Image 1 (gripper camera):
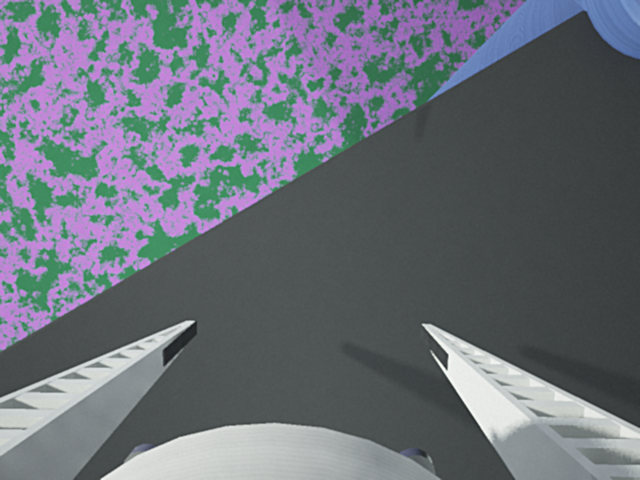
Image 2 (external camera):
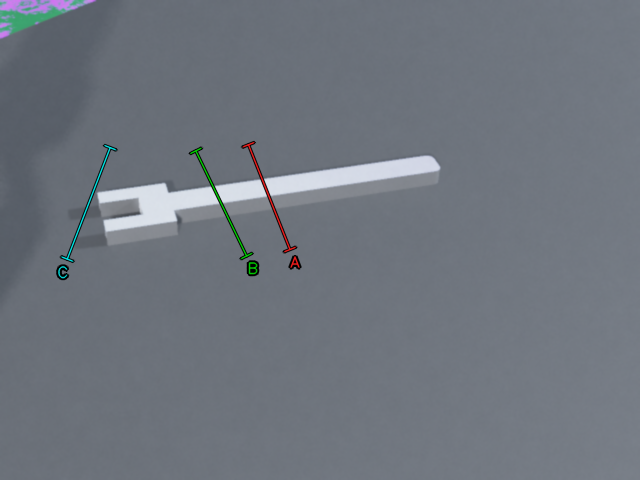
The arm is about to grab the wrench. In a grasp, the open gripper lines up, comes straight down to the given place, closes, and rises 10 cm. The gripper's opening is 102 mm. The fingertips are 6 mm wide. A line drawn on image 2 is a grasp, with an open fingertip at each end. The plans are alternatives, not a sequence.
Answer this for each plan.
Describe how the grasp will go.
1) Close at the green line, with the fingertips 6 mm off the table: It's held firmly, and lifts cleanly.
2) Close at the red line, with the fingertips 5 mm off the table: It's held firmly, and lifts cleanly.
